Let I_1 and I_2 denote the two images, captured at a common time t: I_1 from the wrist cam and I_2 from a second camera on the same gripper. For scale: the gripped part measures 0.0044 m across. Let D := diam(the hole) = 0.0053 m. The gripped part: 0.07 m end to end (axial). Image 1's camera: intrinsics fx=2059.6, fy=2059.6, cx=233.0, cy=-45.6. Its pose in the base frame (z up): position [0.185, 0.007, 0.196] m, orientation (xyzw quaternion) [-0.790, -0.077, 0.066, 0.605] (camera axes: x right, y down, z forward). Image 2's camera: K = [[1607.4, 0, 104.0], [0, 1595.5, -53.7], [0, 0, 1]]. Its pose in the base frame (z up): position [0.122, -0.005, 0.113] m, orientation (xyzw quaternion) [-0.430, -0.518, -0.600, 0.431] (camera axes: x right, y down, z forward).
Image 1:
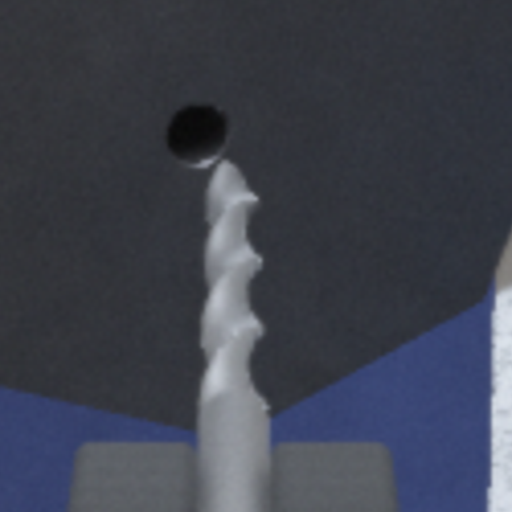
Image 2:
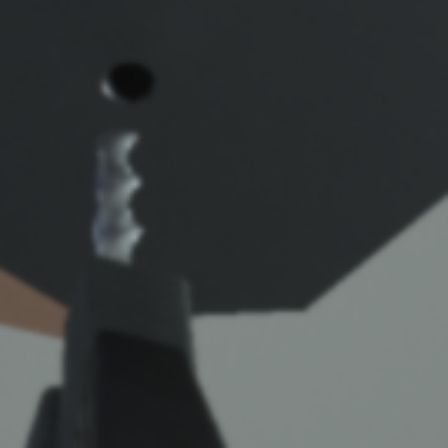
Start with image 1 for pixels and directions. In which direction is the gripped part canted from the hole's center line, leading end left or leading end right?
Right
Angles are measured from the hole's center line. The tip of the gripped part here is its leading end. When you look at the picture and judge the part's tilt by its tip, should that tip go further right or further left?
The tip should go further left.
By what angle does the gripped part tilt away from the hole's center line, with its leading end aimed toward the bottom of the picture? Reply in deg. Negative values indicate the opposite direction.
-1.3
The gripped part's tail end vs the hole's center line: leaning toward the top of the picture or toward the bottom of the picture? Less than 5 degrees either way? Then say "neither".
neither
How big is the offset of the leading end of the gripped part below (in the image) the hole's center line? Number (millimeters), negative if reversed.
1
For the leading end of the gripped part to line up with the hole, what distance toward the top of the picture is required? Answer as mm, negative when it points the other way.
1
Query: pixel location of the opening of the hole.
(198, 135)
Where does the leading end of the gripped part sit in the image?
(233, 184)
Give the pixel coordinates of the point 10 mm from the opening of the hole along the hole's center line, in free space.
(231, 175)
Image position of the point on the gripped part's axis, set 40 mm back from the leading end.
(233, 431)
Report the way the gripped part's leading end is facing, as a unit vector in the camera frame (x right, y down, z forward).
[0.00, -0.28, 0.96]
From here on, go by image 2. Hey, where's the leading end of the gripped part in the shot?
(116, 138)
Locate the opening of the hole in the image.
(129, 83)
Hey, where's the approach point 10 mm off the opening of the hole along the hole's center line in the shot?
(125, 141)
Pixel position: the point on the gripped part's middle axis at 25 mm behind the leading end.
(118, 248)
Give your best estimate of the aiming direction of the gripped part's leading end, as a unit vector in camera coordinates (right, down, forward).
[0.00, -0.28, 0.96]
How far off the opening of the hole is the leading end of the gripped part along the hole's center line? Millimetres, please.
10 mm
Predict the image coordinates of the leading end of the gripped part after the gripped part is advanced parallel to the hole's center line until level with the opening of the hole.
(120, 82)
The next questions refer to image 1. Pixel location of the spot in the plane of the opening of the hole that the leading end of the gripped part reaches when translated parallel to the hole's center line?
(200, 145)
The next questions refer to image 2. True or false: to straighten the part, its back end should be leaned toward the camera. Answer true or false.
false
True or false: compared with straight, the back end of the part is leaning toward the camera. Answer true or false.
true
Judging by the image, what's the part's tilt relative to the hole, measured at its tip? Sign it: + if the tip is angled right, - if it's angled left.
-2.4°
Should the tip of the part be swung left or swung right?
It should be swung right.
